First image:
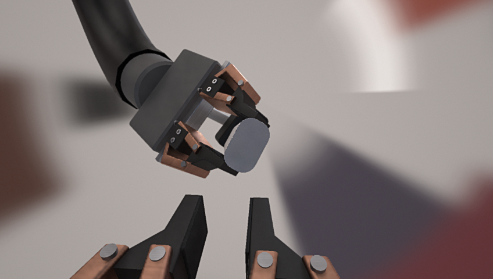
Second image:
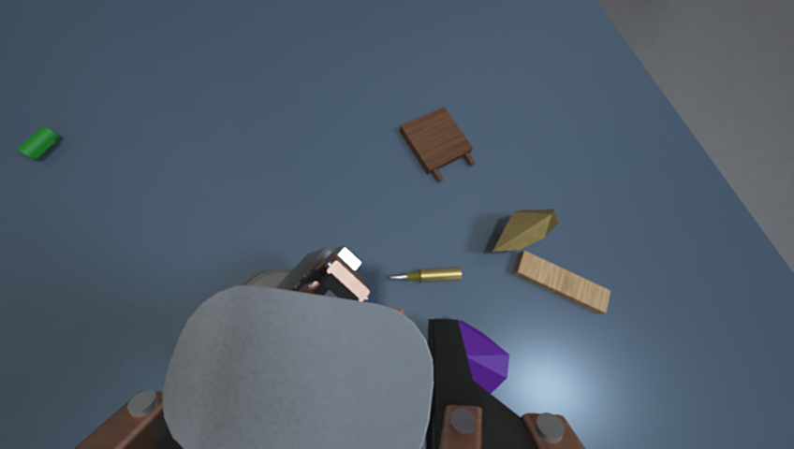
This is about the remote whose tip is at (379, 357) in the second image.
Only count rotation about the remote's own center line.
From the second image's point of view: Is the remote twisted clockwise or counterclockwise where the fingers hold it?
Clockwise
